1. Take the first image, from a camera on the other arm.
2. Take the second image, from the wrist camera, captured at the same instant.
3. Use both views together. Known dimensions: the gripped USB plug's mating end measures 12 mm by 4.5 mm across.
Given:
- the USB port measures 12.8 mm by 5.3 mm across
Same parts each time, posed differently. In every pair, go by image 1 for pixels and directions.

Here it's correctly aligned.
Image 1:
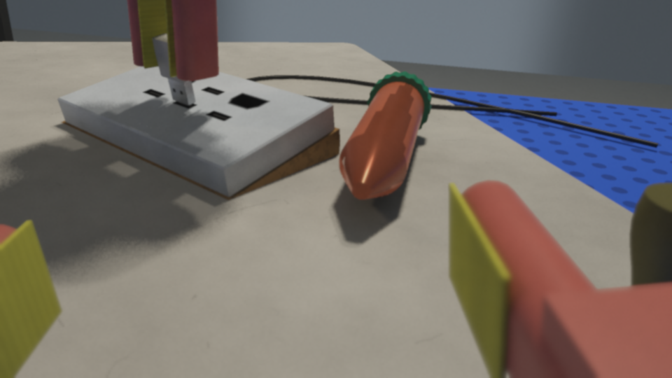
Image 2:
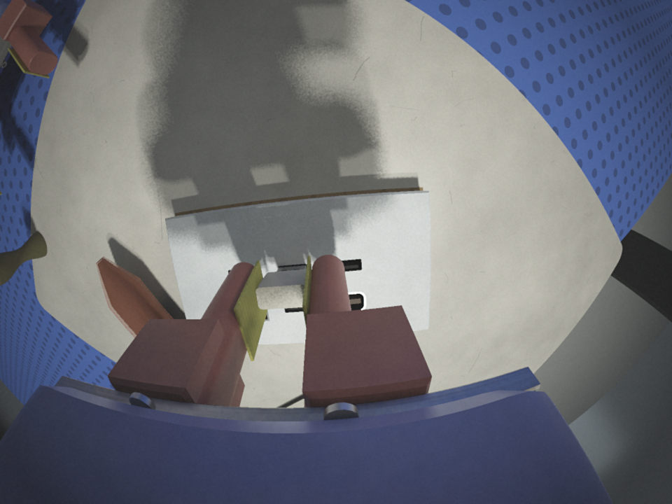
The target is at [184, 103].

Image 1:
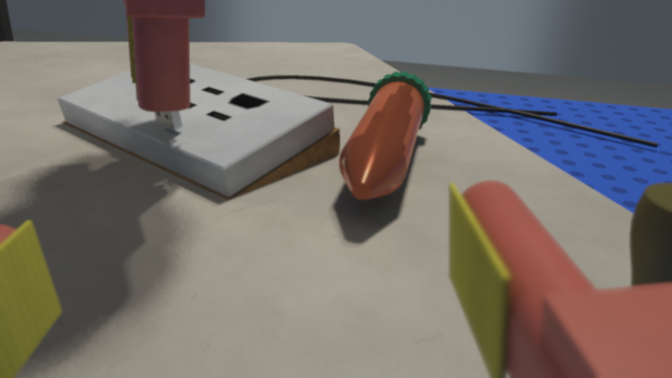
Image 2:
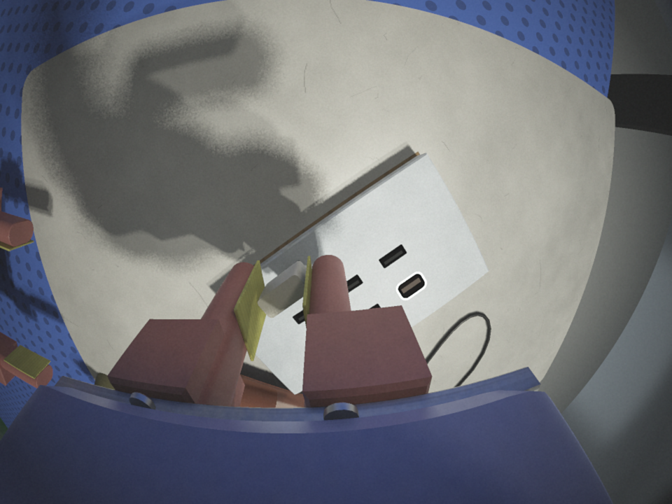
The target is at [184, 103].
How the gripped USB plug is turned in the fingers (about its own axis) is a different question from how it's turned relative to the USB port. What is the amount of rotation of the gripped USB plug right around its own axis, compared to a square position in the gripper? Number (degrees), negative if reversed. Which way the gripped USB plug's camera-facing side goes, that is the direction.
31
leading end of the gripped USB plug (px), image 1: [170, 125]
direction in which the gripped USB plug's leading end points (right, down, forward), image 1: [0.06, 0.84, 0.54]
